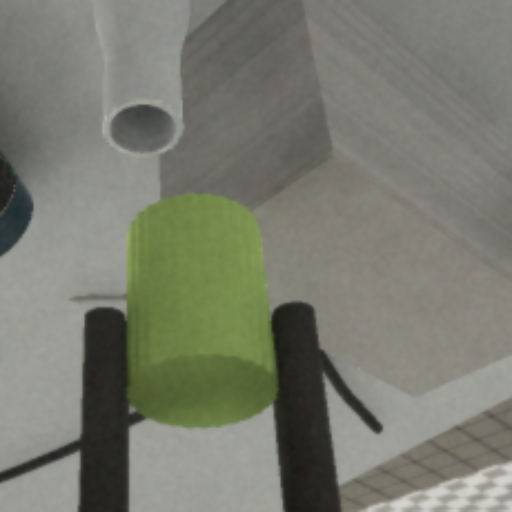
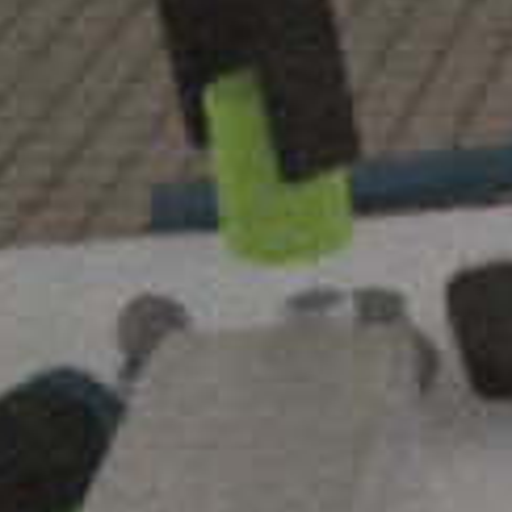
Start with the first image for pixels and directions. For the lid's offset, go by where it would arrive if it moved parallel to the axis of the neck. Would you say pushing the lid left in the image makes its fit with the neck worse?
No
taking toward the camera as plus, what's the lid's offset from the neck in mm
-7 mm
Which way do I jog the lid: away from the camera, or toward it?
toward
